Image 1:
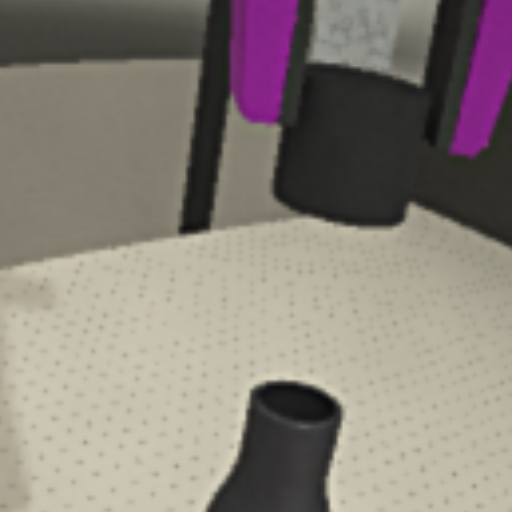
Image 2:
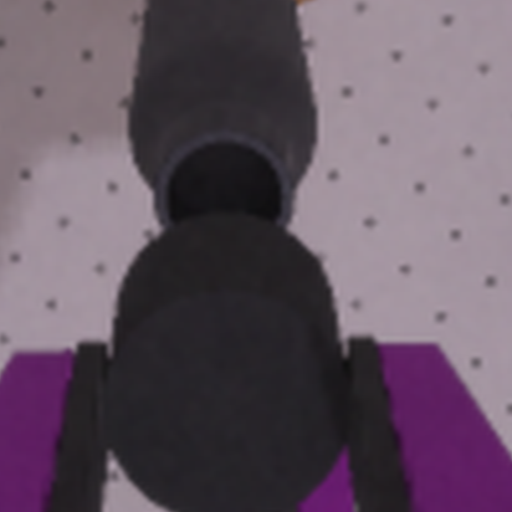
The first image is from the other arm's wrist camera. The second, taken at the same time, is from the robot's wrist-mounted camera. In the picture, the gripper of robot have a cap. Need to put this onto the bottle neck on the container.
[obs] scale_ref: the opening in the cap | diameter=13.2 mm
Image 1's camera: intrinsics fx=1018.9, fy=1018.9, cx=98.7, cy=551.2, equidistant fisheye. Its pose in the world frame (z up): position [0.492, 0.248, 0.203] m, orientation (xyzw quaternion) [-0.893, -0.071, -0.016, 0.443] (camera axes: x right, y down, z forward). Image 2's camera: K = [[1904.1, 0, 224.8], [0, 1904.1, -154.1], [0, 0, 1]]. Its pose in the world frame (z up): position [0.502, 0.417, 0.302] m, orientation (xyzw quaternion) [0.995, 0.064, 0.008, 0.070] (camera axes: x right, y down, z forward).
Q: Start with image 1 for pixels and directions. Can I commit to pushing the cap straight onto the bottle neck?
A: Yes. It's lined up and straight, so guide it straight on.
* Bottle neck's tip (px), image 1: (297, 402)
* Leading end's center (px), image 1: (337, 204)
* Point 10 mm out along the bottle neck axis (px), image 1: (312, 332)
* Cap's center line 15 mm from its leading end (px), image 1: (361, 82)
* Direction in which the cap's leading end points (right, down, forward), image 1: [-0.09, 0.79, 0.60]
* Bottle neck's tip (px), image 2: (224, 197)
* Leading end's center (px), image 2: (225, 317)
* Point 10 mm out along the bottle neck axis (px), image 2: (225, 237)
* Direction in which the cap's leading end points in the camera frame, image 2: [-0.01, -0.14, 0.99]
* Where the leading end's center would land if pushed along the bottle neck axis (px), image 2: (223, 197)
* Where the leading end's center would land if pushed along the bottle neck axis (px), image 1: (296, 402)
